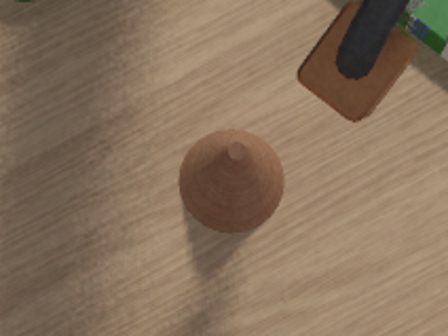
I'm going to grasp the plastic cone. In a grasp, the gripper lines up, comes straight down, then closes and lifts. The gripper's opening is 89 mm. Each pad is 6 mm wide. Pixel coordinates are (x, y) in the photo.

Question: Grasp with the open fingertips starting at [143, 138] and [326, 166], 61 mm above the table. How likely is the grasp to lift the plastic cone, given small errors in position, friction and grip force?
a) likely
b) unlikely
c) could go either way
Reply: a
